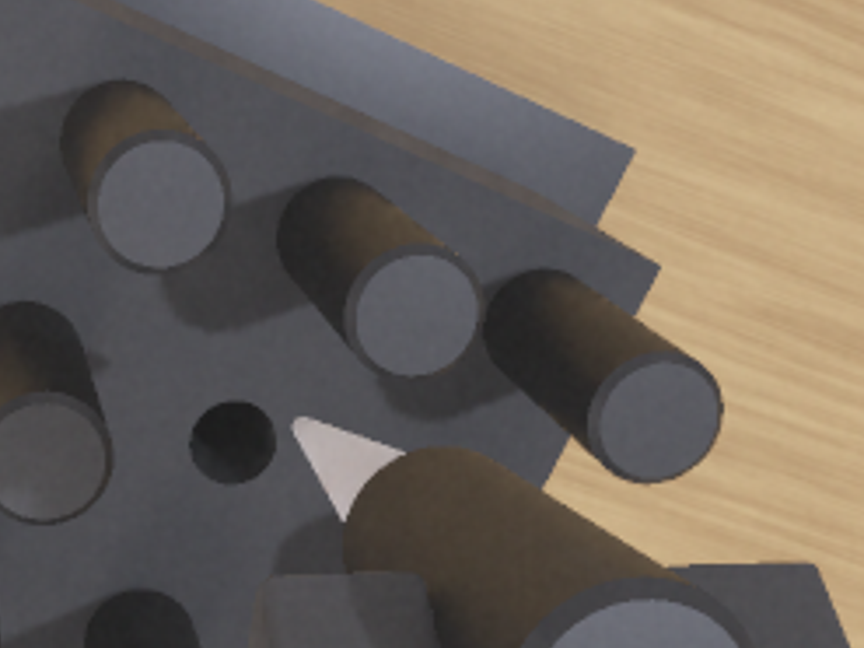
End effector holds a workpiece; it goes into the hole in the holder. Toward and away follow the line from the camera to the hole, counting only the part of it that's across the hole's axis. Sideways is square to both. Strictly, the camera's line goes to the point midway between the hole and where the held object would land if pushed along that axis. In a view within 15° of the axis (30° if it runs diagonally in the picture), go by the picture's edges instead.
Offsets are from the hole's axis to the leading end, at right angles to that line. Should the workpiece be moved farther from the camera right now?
Yes

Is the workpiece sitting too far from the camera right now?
No

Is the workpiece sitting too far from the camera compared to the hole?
No

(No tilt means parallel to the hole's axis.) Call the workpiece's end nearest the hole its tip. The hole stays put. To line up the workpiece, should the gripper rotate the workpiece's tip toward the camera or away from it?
Rotate the tip 6° toward the camera.

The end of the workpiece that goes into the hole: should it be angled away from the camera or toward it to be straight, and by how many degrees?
Toward the camera, 6°

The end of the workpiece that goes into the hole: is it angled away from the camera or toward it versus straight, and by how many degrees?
Away from the camera, 6°

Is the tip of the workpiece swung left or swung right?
It's swung left.
